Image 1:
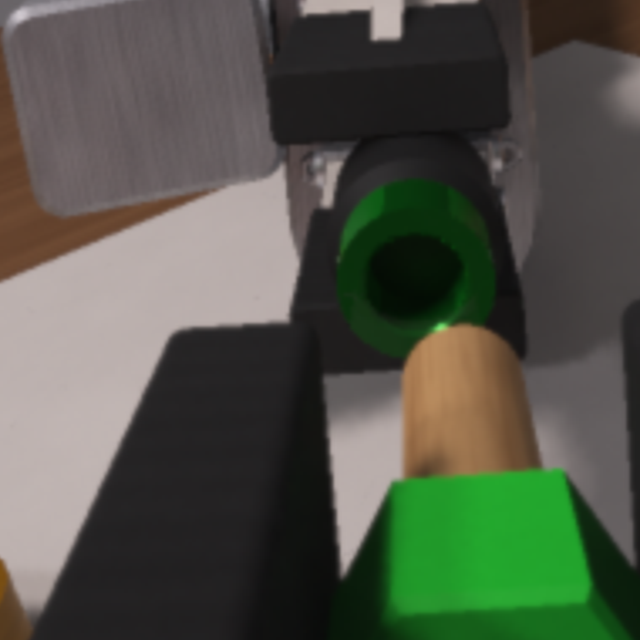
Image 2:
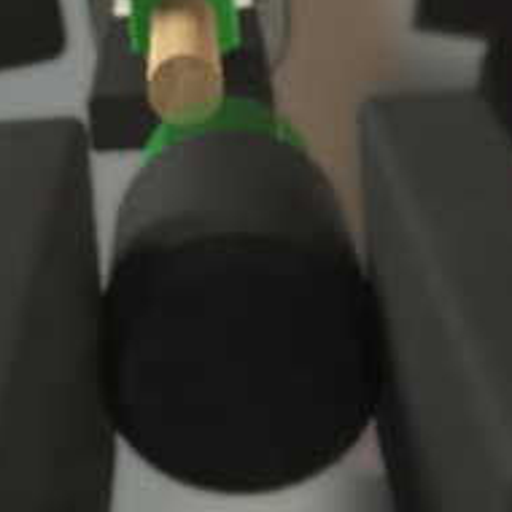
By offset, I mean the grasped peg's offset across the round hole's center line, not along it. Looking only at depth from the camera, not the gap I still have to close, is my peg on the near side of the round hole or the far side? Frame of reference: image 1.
It's on the near side.
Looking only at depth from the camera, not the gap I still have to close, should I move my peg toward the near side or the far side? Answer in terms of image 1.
Toward the far side.
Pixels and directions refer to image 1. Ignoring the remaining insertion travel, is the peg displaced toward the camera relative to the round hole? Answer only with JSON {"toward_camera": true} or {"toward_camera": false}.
{"toward_camera": true}
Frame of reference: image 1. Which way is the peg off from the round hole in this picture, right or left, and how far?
Right, 3.1 mm
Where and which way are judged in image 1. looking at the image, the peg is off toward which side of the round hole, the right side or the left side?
the right side
